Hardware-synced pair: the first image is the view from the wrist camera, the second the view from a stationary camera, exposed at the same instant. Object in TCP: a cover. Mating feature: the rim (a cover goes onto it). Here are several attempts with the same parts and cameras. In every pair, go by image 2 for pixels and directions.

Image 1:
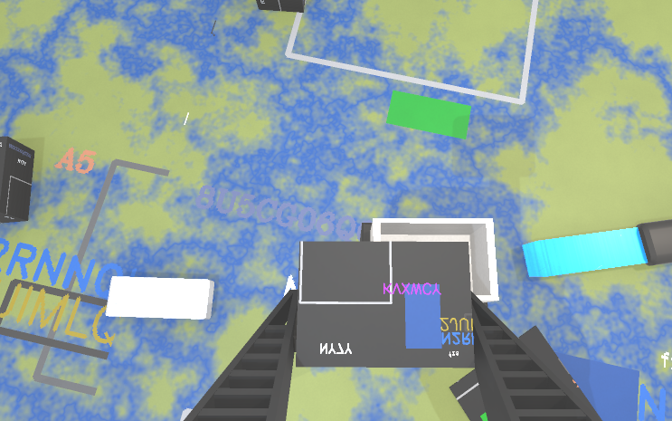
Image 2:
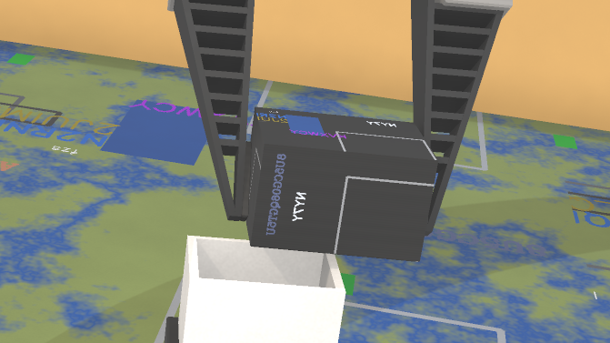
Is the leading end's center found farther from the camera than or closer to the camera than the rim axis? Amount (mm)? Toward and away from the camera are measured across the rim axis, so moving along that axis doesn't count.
Farther, 14.5 mm
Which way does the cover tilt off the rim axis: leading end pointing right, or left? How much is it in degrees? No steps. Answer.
Left, 0.5°
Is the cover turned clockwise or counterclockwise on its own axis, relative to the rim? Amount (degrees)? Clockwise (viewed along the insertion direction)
0.0°
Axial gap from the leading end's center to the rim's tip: 3.6 mm

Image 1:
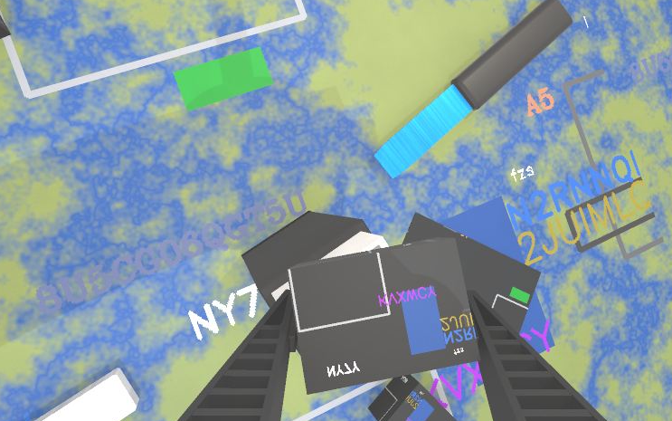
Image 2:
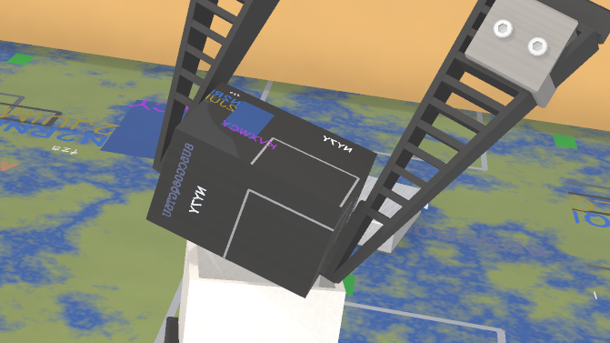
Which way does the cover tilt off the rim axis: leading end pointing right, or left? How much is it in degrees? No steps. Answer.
Left, 11.2°
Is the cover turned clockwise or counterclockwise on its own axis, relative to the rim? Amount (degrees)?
Clockwise, 22.8°
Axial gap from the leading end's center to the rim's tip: 7.6 mm

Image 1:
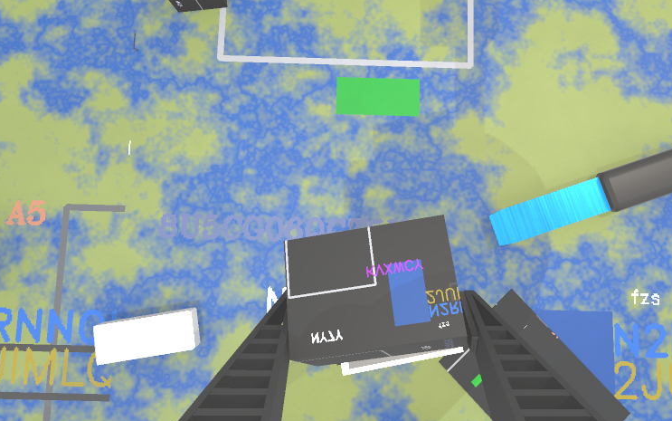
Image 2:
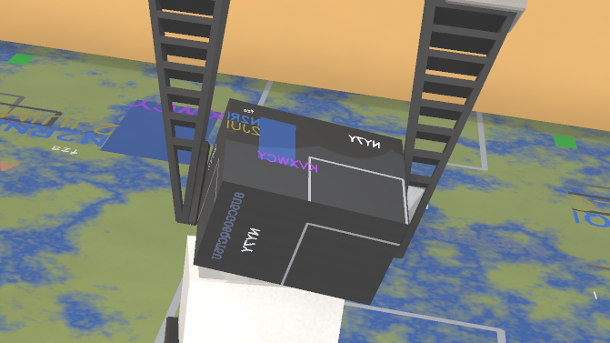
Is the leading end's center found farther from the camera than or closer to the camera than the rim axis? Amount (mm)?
Closer, 6.9 mm
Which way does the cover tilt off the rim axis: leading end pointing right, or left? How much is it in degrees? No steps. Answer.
Left, 10.6°
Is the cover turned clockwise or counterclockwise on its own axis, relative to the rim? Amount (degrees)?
Clockwise, 2.6°
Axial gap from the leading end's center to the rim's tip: 9.1 mm

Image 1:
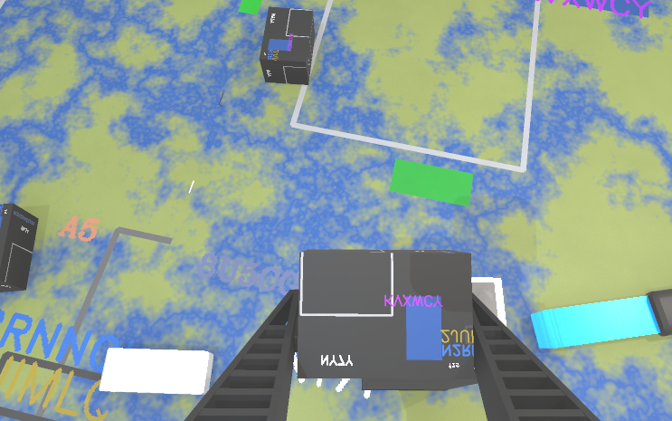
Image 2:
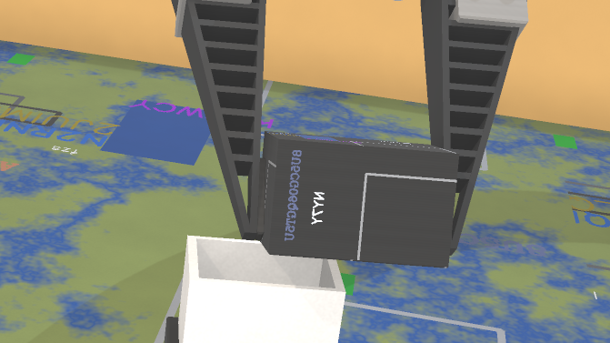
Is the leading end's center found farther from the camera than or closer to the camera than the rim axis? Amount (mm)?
Closer, 0.5 mm
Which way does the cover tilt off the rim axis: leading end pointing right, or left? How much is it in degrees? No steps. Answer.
Right, 2.9°
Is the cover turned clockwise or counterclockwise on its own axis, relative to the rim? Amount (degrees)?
0.0°
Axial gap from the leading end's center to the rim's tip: 6.2 mm

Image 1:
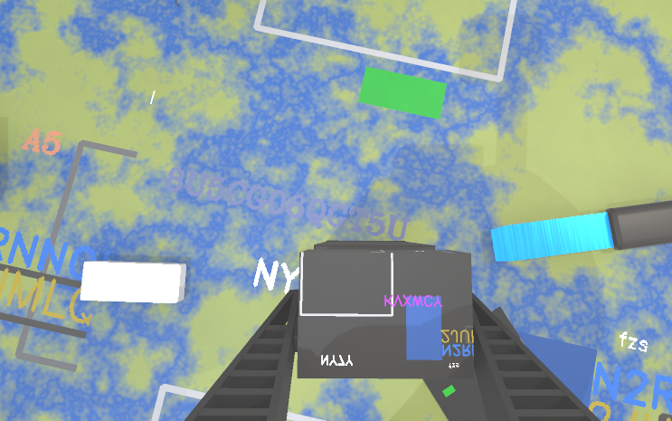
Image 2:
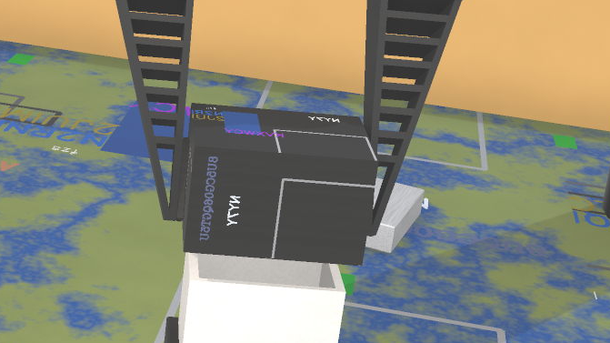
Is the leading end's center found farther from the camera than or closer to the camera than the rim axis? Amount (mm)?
0.0 mm
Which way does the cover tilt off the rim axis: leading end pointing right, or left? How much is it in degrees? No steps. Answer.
0.0°
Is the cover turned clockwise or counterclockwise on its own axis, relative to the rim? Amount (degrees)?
0.0°
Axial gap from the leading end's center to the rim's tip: 7.6 mm

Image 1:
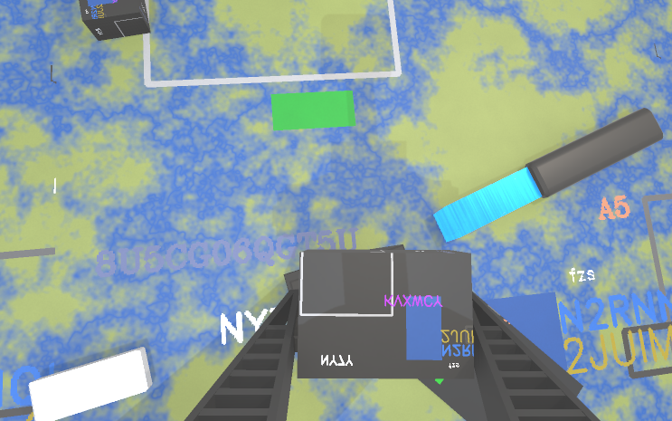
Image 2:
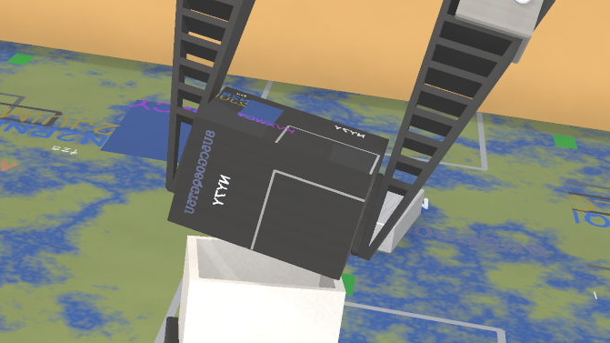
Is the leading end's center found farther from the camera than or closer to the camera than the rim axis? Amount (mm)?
Closer, 3.2 mm
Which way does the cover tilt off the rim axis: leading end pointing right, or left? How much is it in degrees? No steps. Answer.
Left, 8.3°
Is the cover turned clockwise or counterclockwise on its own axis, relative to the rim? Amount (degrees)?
Clockwise, 17.7°
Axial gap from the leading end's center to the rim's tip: 9.8 mm
